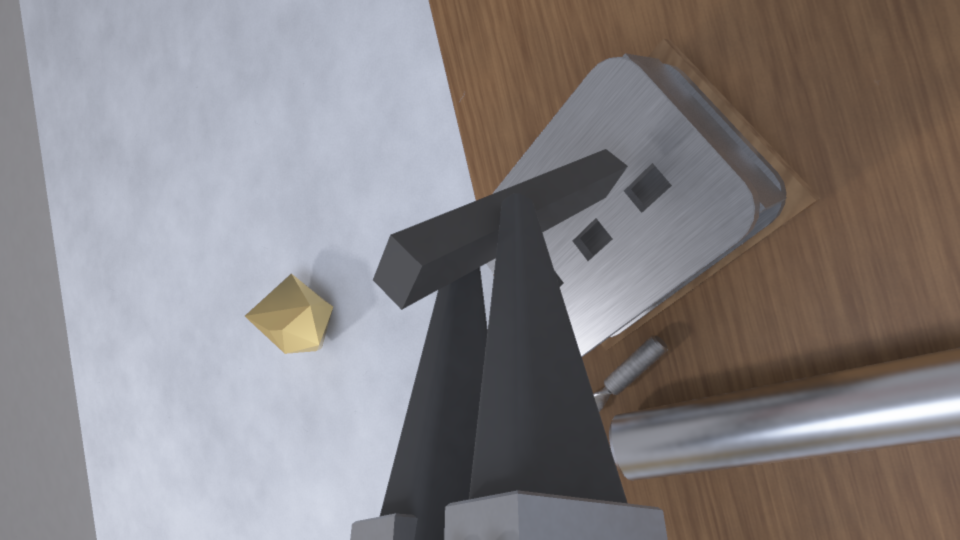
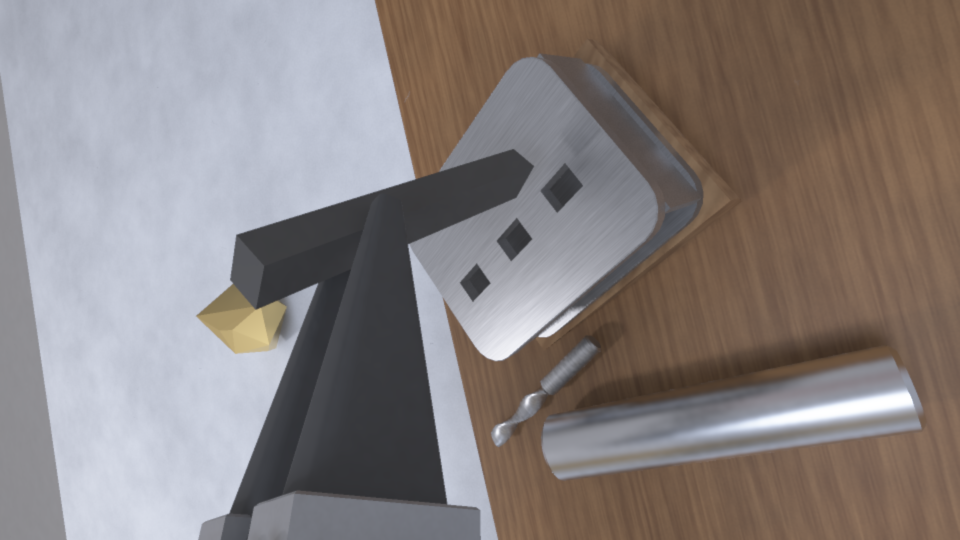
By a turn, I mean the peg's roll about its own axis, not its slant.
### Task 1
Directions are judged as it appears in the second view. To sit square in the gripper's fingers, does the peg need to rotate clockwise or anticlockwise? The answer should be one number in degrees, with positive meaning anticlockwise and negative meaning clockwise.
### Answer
-20
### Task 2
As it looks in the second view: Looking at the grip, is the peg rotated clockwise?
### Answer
No
